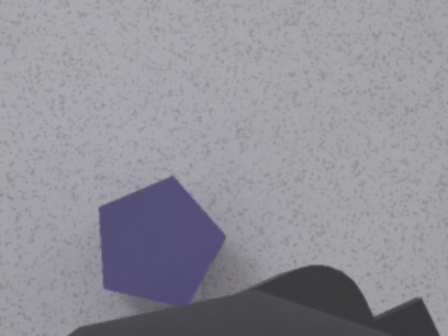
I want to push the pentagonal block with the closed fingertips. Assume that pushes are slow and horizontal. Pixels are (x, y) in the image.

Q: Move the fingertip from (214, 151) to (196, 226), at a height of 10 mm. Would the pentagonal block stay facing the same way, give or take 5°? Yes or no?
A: No
